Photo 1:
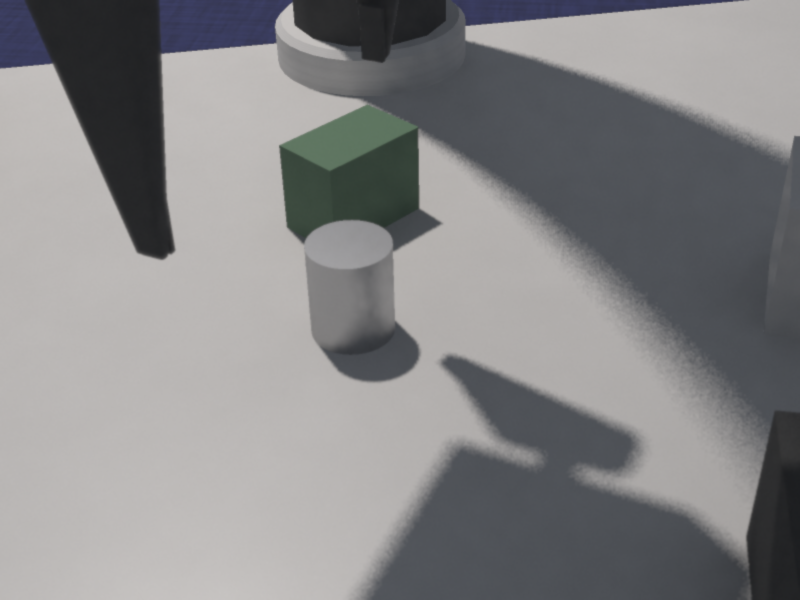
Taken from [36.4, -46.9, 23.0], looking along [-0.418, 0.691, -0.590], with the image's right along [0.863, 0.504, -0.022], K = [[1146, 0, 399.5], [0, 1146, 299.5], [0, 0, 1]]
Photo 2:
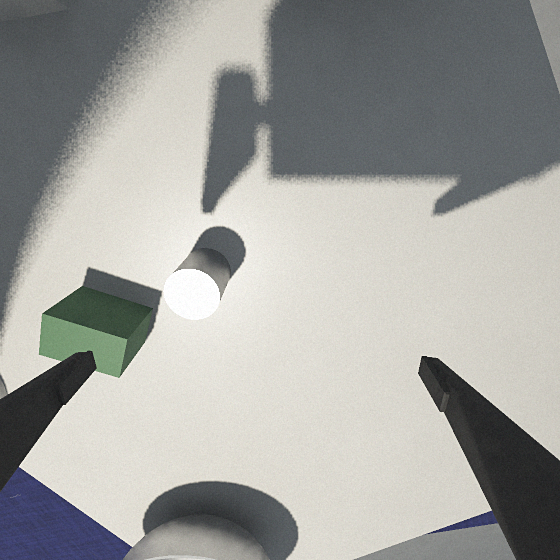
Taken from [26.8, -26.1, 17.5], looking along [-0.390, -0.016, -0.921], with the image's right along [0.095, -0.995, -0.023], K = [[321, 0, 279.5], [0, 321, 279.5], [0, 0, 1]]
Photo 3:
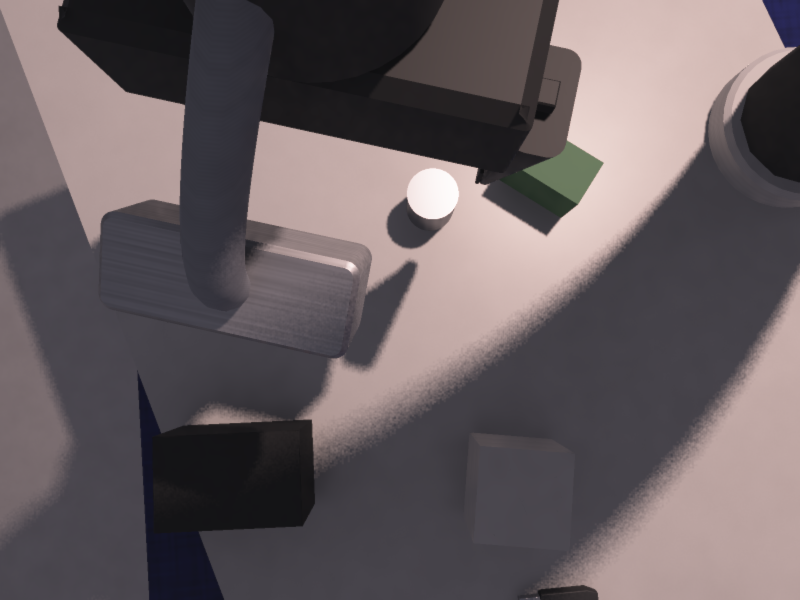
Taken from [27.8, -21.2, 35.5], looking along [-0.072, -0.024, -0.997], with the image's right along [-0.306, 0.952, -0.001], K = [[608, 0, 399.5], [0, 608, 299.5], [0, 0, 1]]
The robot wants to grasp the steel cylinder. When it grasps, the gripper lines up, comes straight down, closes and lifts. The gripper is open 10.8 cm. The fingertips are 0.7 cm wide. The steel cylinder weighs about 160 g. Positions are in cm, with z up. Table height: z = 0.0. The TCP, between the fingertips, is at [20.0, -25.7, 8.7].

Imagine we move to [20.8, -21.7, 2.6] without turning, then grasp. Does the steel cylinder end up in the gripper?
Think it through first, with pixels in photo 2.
Open fingertips: [80, 263] and [296, 265]
Their height above the table: 2.6 cm
Way in: clear.
The fingers overlap it by 0.7 cm from their tips.
They meet a corner or a slope.
That's too steep for friction to hold.
Answer: No

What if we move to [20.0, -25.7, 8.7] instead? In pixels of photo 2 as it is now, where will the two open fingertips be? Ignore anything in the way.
[95, 360] and [418, 365]

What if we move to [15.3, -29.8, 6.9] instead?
[222, 427] and [465, 432]

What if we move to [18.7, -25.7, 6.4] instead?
[130, 349] and [389, 353]
